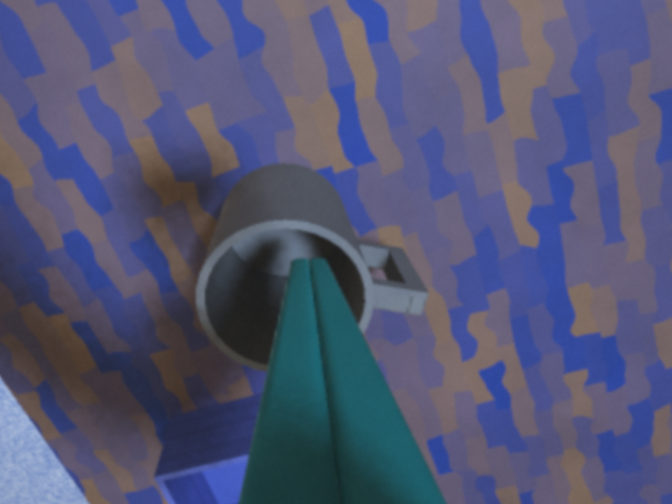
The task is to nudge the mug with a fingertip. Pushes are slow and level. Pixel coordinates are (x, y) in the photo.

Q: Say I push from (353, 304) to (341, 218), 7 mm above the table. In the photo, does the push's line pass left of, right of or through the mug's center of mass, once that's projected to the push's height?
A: Right of it

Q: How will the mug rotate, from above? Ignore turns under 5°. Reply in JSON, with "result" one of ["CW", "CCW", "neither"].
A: {"result": "CCW"}
